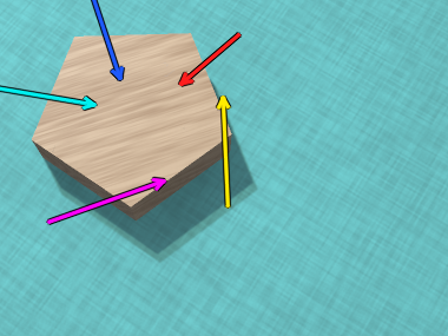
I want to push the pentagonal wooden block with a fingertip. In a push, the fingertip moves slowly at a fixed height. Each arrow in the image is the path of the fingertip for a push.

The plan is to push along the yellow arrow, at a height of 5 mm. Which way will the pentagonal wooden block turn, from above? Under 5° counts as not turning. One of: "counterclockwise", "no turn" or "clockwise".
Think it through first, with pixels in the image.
The push goes from (227, 206) to (223, 97).
In the image, it goes mostly up.
The center of mass is at (134, 117). Projected to the push's height, it's at (135, 122).
The push's line passes right of the center of mass.
Pushing up, right of the center of mass, turns it counterclockwise.
Answer: counterclockwise
